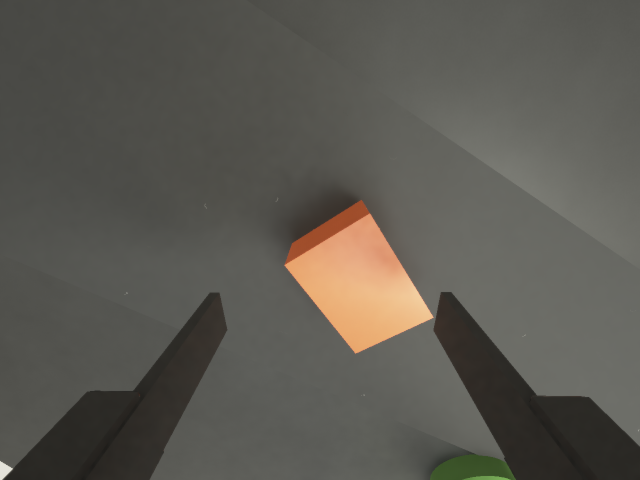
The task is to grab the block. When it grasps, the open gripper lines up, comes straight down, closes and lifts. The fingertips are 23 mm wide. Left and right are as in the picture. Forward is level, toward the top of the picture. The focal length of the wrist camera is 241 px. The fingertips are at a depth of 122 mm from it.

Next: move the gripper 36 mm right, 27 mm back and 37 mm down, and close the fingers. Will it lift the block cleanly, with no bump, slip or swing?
Yes
